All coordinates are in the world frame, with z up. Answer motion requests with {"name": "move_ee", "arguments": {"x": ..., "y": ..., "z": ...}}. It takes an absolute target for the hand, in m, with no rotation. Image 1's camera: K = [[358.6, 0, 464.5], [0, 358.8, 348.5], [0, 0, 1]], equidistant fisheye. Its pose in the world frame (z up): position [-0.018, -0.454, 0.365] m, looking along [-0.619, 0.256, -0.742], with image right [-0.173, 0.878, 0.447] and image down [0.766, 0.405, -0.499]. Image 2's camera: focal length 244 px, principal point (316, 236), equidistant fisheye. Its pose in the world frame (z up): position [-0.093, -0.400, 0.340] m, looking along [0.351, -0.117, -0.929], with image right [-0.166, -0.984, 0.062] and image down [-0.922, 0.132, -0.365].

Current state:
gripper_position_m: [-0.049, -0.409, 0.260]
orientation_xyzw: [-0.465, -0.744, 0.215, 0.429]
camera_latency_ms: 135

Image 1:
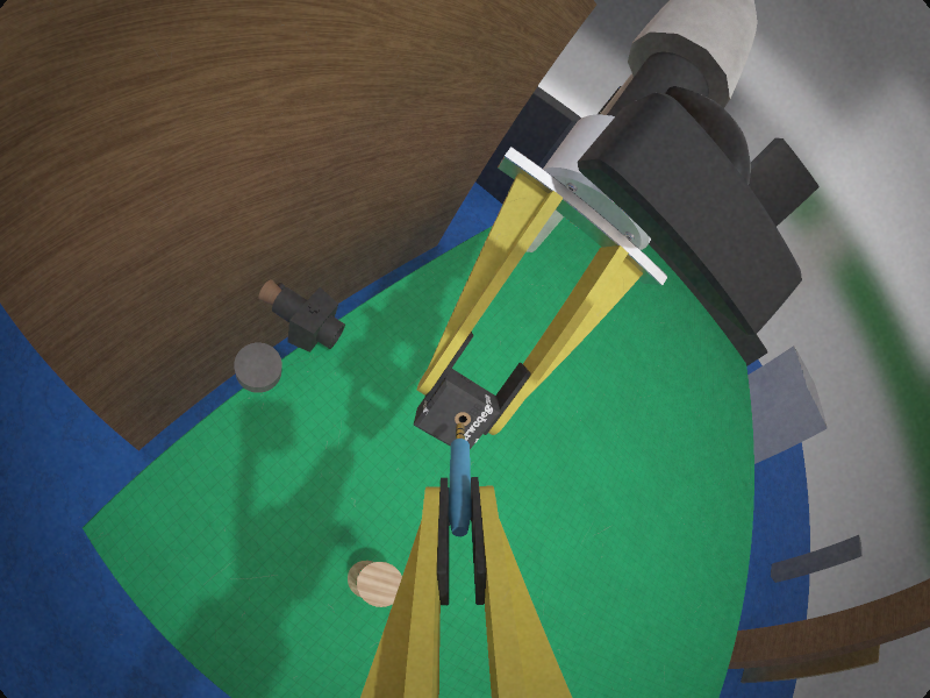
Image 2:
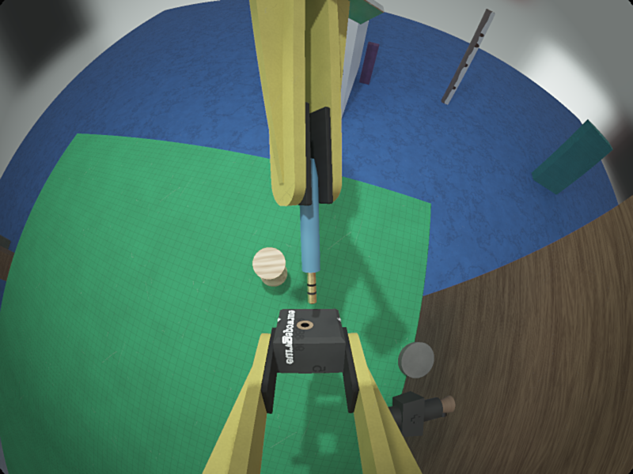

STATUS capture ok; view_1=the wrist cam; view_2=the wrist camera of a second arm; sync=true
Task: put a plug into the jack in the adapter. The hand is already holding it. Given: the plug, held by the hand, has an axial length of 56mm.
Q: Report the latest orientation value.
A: [-0.465, -0.744, 0.215, 0.429]
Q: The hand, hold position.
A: {"name": "move_ee", "arguments": {"x": -0.049, "y": -0.409, "z": 0.260}}
